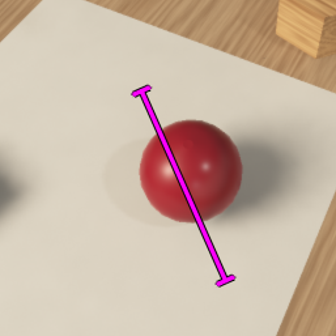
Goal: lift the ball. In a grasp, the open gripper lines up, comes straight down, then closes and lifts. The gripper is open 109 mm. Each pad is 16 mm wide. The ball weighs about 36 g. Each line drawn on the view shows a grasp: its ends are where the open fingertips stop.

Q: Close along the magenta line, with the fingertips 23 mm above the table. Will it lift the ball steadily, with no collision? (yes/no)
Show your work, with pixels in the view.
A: Open fingertips: (141, 91) and (225, 280)
Way in: clear.
The fingers overlap it by 25 mm from their tips.
Width at the pads: 48 mm
Once gripped, the pads press on it head-on.
Weight: about 36 g
Center of mass: (191, 170), 6 mm horizontally from the middle of where it's gripped
The pads can hold that.
Answer: yes
